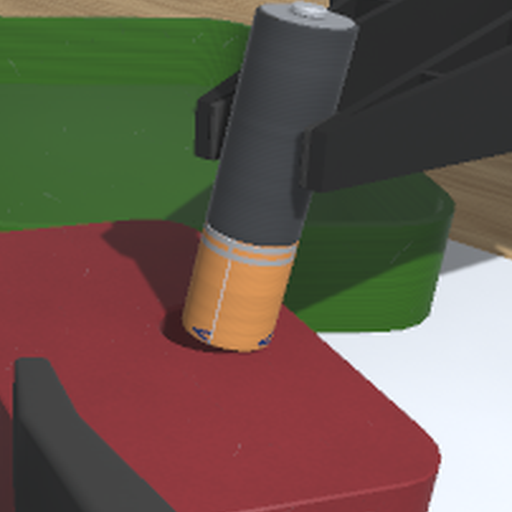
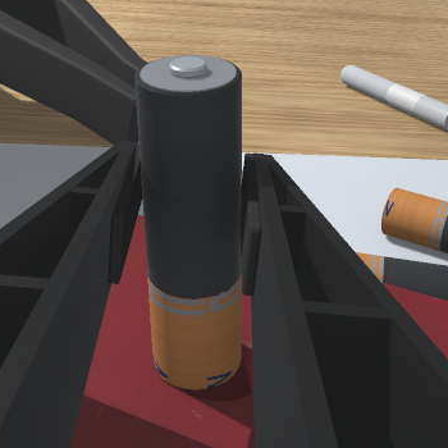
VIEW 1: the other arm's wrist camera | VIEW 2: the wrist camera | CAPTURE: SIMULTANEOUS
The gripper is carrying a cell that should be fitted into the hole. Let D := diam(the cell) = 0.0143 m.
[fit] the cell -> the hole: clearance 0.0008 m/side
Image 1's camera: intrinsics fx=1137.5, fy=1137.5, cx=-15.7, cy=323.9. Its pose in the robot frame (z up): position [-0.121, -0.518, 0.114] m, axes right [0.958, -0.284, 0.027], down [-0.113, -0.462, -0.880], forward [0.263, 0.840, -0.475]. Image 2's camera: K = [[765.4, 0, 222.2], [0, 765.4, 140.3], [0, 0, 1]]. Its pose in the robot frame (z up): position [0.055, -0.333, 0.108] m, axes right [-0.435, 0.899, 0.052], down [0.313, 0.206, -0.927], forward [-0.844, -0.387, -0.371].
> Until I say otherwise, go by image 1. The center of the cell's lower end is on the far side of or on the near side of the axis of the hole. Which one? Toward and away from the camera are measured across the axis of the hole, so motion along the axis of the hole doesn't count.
Near side

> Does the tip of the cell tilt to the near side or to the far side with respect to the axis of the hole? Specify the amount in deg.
2 degrees to the near side

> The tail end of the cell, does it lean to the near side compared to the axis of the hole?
No

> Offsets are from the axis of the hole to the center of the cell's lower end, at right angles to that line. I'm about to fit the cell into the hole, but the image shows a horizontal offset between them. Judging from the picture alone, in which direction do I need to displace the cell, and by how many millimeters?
Left, 2.7 mm.

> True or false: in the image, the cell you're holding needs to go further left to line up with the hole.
True
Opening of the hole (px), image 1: (209, 326)
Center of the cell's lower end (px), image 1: (225, 330)
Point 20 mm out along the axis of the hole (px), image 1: (224, 211)
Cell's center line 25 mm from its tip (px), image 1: (264, 183)
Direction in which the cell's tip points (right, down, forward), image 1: [-0.13, 0.88, 0.46]
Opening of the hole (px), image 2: (217, 364)
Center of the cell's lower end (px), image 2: (197, 358)
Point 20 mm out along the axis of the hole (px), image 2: (224, 258)
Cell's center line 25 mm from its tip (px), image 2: (193, 229)
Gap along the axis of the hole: 0.8 mm
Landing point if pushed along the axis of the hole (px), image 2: (197, 363)
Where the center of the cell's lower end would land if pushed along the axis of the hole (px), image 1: (225, 335)
